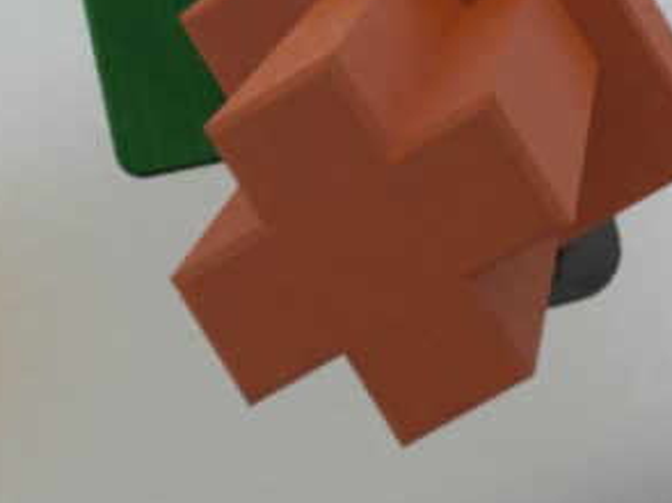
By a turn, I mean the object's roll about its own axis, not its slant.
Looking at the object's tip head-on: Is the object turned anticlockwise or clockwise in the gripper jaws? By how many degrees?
anticlockwise, 17.1°

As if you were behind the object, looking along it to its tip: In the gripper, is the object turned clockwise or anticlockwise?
clockwise

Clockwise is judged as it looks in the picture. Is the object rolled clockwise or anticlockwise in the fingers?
anticlockwise

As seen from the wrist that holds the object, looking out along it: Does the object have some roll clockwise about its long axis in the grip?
yes
